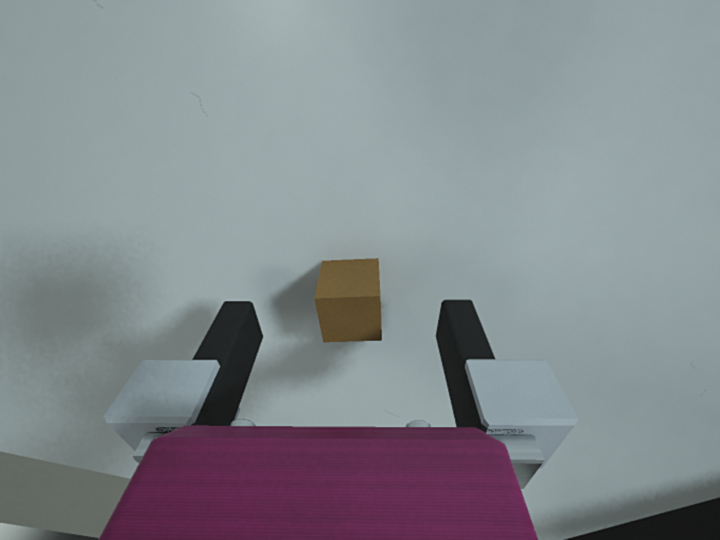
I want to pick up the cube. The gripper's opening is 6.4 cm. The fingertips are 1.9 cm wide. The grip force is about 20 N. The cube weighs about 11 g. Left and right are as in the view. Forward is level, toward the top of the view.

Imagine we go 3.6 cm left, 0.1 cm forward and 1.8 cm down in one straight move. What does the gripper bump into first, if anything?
The cube
